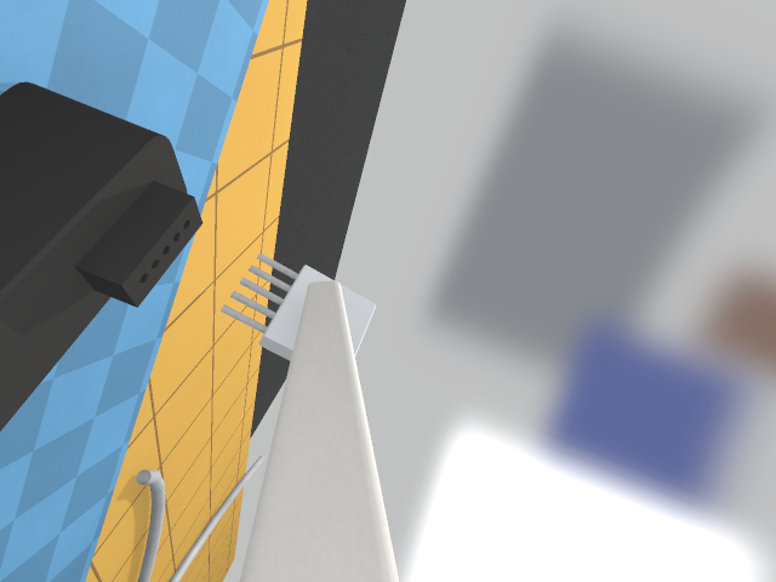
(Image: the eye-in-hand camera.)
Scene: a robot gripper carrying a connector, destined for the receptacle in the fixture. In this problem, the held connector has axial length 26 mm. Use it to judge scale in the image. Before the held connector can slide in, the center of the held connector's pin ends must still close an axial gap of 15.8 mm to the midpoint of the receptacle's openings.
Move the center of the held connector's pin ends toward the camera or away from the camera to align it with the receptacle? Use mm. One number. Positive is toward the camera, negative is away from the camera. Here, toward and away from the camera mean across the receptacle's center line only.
-0.1
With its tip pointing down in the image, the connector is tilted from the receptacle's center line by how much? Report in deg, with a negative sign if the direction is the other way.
-7
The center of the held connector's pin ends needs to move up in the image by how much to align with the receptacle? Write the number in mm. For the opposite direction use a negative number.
-0.1
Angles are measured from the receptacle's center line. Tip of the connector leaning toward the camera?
Yes
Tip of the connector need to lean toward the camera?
No
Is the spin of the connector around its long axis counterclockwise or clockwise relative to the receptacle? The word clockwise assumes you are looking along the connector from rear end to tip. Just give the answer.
clockwise
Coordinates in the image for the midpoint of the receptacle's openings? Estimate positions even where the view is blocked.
[166, 250]
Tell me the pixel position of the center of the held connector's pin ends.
[241, 280]
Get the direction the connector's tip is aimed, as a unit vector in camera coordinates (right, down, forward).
[-0.85, -0.49, -0.20]
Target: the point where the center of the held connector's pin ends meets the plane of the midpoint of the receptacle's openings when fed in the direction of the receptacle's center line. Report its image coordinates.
[166, 250]
